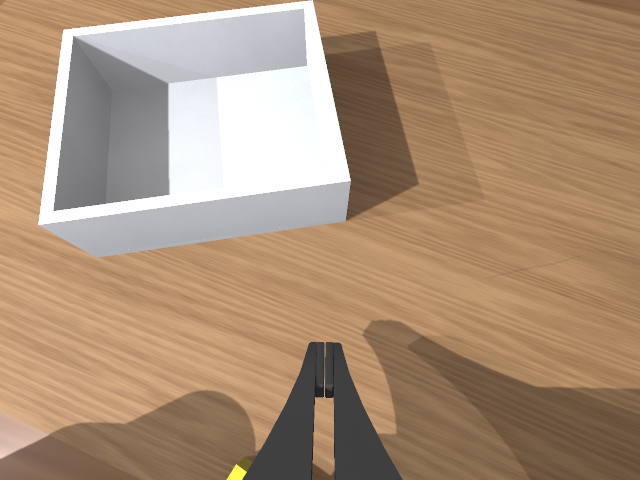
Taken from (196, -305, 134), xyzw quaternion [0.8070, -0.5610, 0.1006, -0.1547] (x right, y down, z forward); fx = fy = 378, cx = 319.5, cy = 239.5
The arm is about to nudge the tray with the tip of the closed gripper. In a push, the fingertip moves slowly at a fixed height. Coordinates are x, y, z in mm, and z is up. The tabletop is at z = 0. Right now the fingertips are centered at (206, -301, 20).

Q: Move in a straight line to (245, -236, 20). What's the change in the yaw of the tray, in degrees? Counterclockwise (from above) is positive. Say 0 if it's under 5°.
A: -12

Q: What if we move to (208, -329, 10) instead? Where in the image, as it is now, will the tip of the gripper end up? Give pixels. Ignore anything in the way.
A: (411, 377)

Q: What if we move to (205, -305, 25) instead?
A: (336, 355)
